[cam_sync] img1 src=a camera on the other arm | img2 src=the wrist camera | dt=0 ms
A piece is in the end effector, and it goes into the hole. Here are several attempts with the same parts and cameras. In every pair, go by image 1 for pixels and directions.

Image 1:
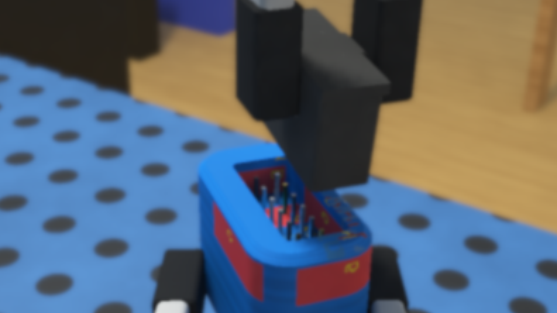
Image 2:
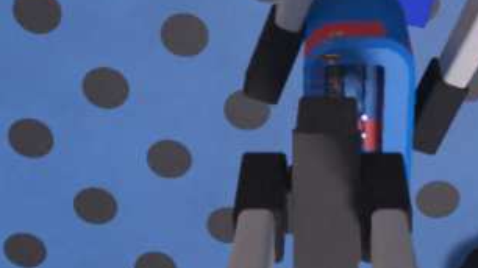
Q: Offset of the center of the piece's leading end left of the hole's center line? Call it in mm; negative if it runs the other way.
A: -3.4

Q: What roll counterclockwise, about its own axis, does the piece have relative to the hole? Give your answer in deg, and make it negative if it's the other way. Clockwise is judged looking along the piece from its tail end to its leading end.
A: 0

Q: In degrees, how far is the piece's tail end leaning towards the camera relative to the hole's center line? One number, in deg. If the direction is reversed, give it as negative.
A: 6

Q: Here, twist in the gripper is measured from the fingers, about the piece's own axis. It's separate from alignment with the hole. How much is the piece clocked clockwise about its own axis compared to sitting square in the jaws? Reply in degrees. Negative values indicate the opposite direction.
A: 0

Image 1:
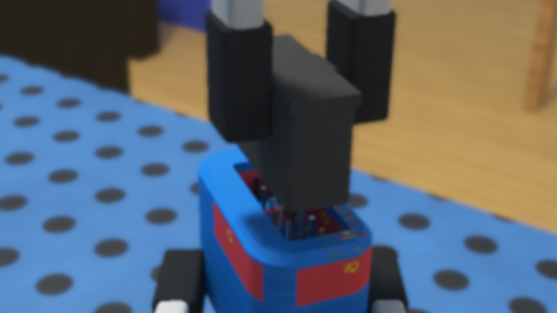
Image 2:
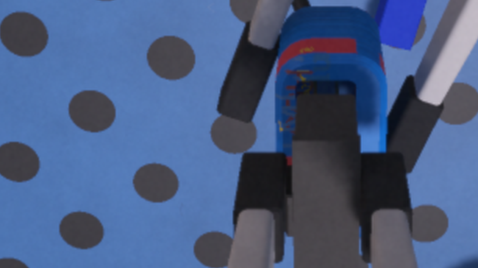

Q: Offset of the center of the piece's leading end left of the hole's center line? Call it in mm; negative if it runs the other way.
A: 0.0

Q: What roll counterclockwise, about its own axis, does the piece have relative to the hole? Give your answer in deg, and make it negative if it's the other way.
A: 0

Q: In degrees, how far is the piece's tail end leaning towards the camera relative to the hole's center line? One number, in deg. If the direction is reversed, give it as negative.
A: 0

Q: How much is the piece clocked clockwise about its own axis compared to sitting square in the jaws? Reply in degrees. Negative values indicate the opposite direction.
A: 0
